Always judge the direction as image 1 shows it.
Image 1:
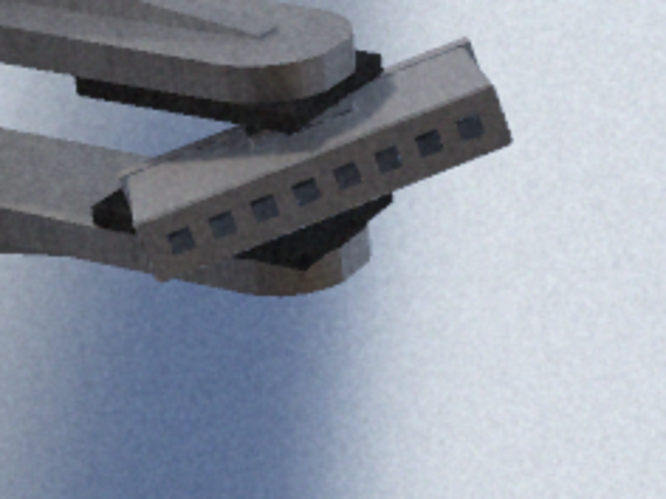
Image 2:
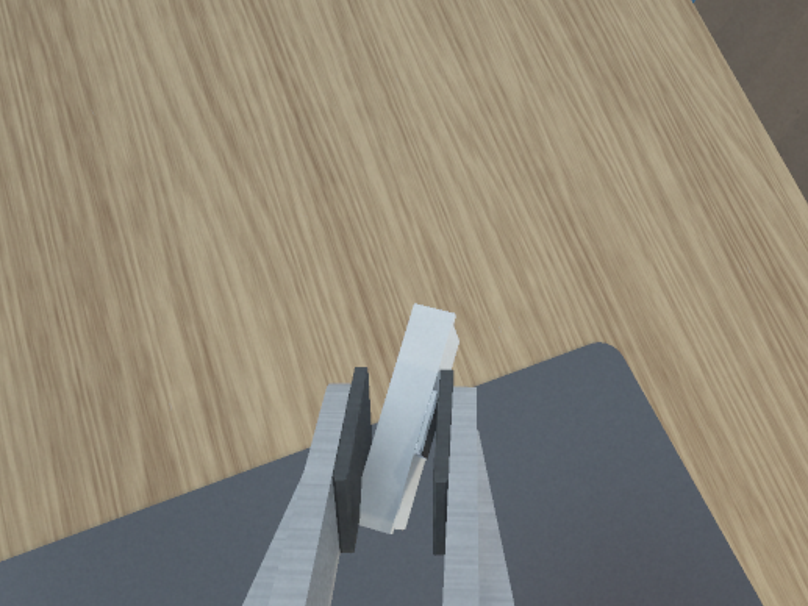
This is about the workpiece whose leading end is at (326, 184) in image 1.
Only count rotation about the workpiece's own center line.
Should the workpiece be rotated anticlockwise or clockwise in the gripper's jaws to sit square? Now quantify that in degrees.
14 degrees clockwise

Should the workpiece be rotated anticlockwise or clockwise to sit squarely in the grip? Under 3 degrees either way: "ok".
clockwise
